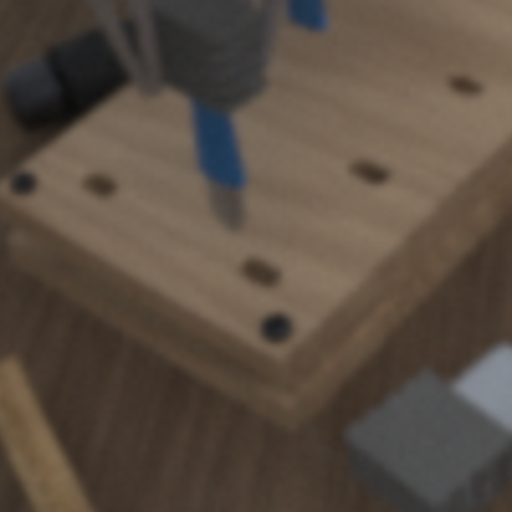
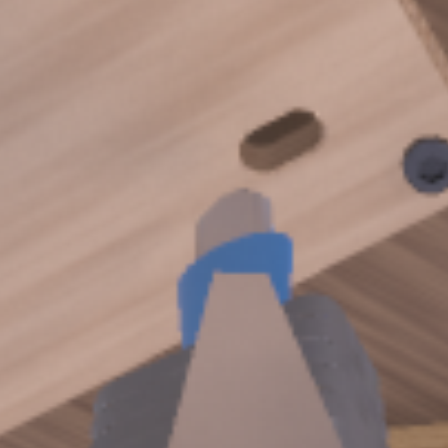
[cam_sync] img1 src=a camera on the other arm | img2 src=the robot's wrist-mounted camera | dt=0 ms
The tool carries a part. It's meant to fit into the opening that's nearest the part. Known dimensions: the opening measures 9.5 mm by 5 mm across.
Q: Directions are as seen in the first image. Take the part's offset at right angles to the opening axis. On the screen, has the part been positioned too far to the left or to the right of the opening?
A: It has been positioned too far to the left.

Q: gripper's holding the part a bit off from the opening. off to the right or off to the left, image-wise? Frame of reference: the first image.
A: to the left

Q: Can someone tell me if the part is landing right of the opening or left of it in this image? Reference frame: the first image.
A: It's landing left of it.

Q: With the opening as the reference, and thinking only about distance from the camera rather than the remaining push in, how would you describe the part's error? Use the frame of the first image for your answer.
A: Further from the camera than the target

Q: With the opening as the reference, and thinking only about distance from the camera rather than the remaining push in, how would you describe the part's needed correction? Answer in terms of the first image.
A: Closer to the camera

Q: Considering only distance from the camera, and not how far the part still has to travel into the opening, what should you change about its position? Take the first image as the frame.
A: Move it closer to the camera

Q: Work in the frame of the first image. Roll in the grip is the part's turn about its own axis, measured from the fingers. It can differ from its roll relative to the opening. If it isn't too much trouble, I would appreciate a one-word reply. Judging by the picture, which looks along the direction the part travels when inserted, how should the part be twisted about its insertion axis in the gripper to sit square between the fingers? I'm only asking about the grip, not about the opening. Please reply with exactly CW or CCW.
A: CW

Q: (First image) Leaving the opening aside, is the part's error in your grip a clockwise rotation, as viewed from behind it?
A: No

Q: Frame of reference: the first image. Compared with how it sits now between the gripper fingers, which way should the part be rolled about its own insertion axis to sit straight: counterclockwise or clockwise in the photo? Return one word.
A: clockwise
